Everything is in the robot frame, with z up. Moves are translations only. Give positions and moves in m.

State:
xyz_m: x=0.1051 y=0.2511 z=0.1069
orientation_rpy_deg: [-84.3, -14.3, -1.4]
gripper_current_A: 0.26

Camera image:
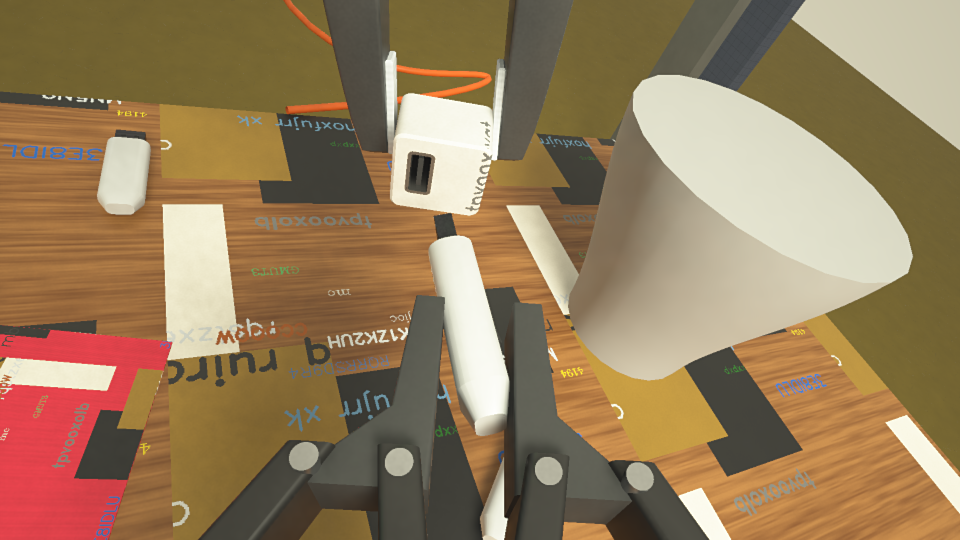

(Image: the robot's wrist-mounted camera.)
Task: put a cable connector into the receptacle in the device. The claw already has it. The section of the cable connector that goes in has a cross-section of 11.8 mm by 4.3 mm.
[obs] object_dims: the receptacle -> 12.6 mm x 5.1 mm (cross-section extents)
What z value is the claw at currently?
0.1069 m
